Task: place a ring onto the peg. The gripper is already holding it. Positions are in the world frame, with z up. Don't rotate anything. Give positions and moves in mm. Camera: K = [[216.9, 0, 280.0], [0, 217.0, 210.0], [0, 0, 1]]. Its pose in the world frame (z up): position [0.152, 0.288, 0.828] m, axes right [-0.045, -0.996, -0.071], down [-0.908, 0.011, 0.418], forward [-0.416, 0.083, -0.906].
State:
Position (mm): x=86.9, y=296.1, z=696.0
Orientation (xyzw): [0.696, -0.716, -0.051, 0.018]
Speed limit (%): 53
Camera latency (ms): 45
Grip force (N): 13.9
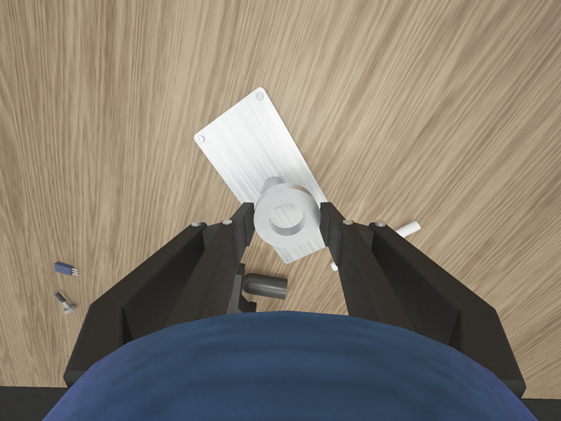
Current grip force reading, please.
13.9 N

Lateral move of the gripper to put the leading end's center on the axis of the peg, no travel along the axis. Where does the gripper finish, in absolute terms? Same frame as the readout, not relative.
x=92.1, y=308.1, z=696.0

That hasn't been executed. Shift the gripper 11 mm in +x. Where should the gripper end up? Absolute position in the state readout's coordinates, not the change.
x=97.9, y=296.1, z=696.0
